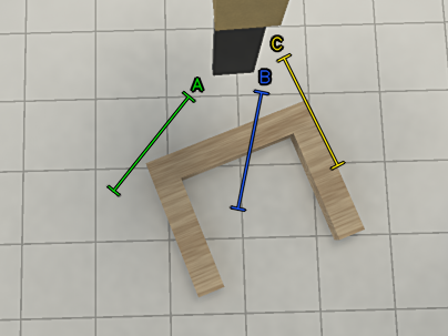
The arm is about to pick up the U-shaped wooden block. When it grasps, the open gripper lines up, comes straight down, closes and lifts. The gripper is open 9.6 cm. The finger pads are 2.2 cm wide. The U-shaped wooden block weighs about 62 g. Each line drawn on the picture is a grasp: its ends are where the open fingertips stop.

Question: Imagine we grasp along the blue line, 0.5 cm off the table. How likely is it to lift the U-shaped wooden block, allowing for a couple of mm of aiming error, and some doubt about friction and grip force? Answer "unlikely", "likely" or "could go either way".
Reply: likely
